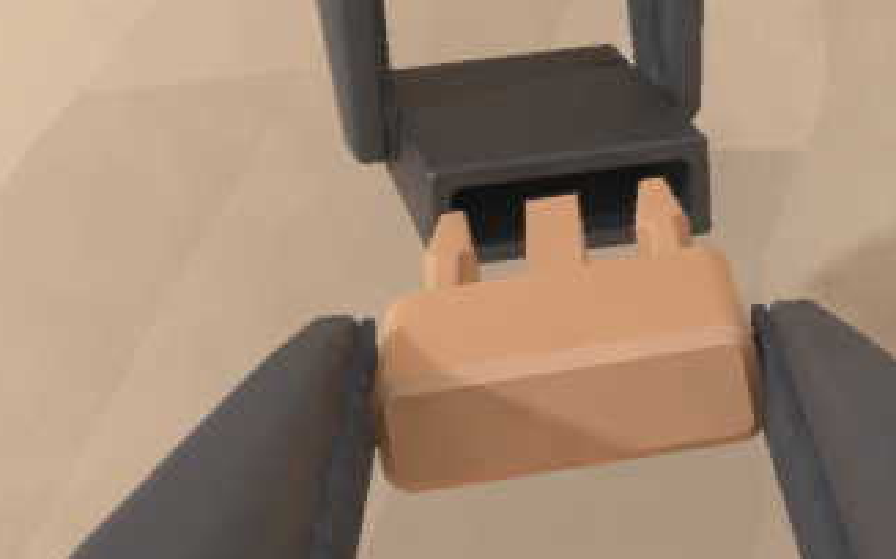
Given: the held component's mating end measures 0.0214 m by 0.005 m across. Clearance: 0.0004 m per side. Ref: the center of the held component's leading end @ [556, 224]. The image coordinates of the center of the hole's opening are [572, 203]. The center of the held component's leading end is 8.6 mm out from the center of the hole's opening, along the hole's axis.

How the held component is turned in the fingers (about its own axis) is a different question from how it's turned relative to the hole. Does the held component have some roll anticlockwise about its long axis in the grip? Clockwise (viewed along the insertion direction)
Yes

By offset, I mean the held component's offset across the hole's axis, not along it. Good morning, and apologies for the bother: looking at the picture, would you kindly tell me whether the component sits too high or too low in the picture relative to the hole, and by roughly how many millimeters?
Too high, by 1.6 mm

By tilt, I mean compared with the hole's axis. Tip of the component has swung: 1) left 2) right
2

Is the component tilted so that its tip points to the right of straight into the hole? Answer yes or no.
yes

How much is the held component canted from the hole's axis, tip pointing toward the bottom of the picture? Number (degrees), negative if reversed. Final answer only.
+4

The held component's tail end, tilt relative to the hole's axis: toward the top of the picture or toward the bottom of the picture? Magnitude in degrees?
4° up

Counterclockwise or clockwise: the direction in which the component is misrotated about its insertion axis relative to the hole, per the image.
counterclockwise

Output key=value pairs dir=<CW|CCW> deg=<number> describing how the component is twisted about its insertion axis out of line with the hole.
dir=CCW deg=7
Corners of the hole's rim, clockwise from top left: [449, 188], [690, 157], [693, 218], [453, 250]
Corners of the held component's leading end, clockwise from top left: [439, 214], [664, 176], [674, 233], [450, 271]
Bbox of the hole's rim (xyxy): [449, 157, 693, 250]
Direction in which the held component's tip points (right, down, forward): [0.07, -0.10, 0.99]
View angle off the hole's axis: 25°
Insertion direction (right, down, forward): [-0.16, -0.16, 0.97]
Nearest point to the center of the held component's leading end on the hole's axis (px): [599, 239]
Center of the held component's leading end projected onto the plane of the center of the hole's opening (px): [532, 188]
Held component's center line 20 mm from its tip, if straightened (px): [623, 322]
